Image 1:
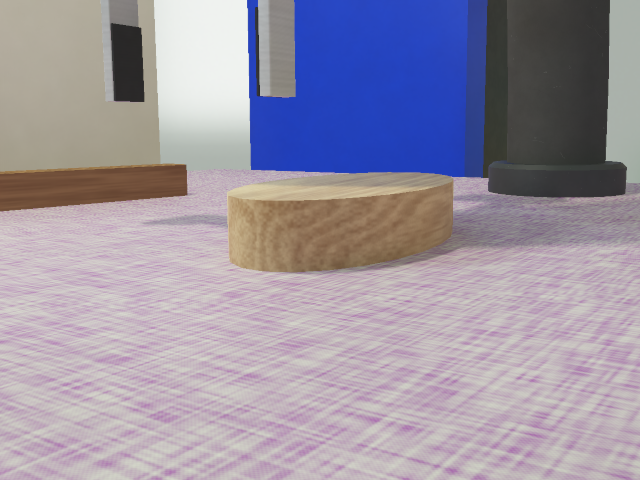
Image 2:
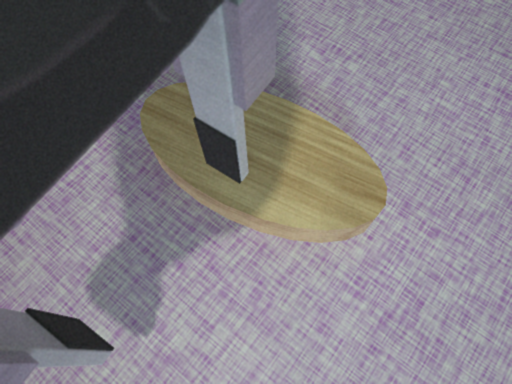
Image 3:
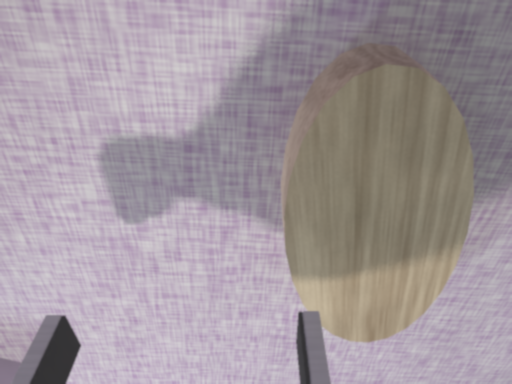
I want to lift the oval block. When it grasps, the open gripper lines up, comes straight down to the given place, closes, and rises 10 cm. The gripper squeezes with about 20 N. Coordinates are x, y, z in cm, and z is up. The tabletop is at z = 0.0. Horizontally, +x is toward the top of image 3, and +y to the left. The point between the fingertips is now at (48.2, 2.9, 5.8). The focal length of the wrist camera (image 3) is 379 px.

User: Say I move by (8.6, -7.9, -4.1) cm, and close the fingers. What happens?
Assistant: It slips out as the fingers close.
